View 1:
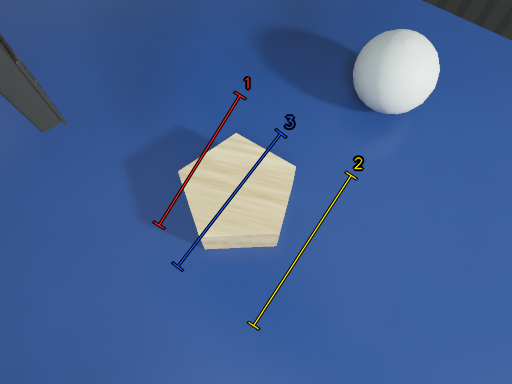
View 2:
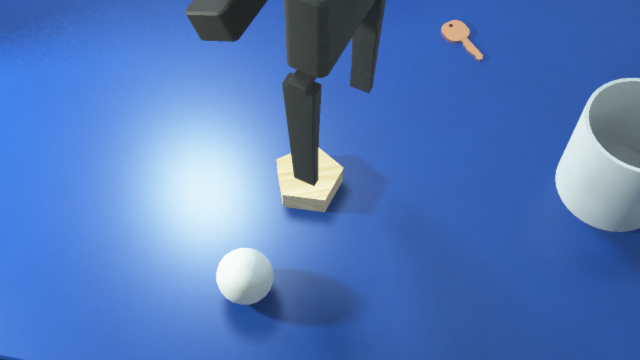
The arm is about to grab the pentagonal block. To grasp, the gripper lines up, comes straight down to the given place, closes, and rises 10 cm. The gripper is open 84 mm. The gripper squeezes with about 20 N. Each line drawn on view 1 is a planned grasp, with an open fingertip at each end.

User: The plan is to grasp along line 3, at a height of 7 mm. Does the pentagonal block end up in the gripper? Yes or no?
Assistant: Yes
